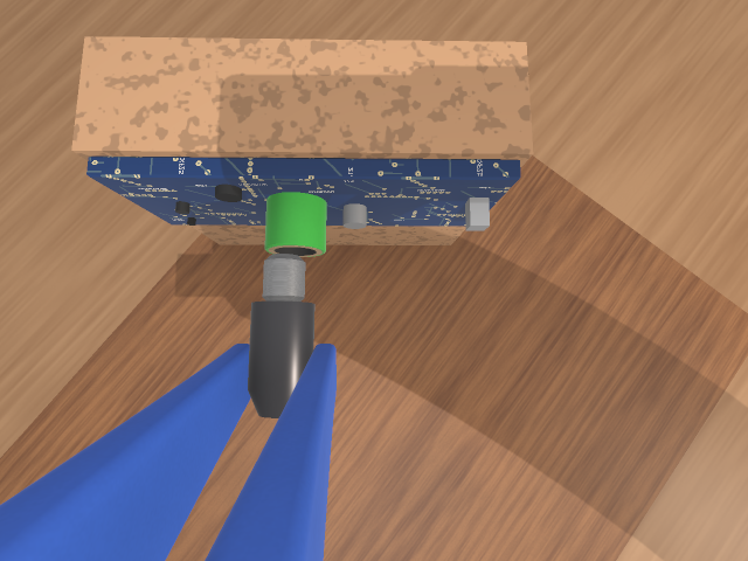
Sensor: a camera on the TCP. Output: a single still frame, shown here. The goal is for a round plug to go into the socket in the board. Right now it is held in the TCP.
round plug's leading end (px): (285, 256)
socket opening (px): (295, 251)
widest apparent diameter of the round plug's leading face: 29 px
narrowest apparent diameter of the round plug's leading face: 6 px
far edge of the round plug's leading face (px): (285, 259)
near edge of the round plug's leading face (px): (285, 253)
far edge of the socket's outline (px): (295, 255)
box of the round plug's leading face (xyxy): [270, 253, 299, 259]
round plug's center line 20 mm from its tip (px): (282, 324)
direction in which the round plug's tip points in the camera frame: [0.00, -0.99, 0.14]
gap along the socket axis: 1.4 mm
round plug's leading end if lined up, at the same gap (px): (295, 256)
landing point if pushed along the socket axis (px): (285, 251)
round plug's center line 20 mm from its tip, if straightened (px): (282, 324)
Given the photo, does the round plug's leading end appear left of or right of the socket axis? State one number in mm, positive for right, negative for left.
-3.0
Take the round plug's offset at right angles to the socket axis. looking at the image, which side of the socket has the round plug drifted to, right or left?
left
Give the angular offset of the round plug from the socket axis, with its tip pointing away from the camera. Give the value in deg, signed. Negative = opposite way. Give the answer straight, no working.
0.0
